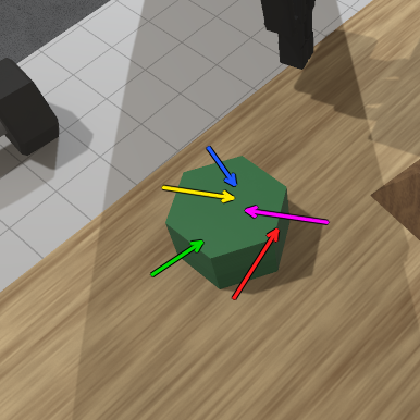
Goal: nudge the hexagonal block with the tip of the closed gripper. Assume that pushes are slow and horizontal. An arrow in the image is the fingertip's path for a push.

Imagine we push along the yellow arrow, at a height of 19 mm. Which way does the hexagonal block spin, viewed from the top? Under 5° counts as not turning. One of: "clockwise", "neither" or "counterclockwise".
clockwise

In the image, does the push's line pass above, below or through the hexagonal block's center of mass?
Above it

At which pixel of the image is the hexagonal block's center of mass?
[231, 222]

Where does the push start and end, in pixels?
From [163, 187] to [232, 197]
